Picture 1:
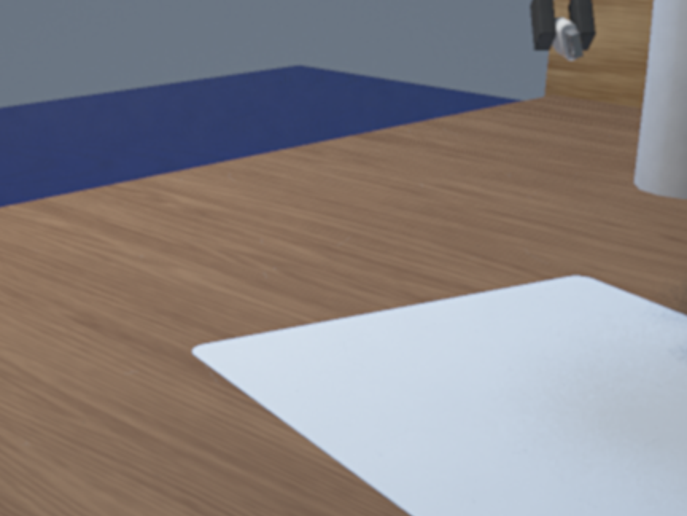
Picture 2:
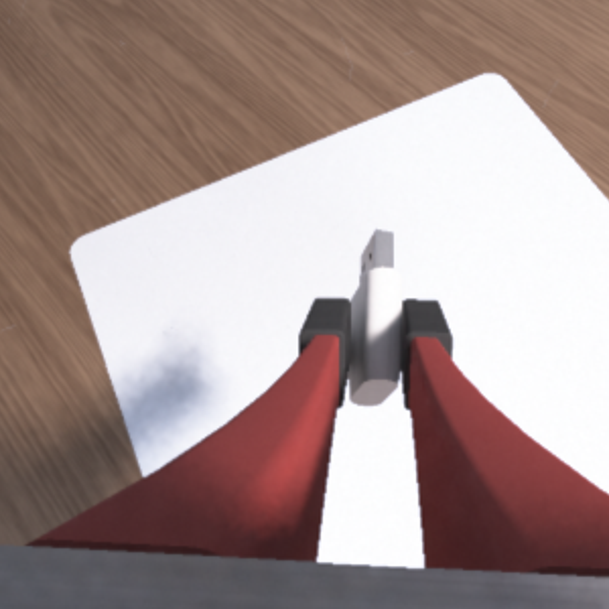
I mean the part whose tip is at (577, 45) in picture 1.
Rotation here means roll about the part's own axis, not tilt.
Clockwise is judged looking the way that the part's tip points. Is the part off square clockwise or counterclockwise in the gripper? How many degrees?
clockwise, 17.7°
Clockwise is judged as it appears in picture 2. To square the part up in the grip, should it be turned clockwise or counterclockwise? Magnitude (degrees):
counterclockwise, 17.7°
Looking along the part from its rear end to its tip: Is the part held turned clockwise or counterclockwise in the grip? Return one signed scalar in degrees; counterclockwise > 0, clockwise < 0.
-17.7
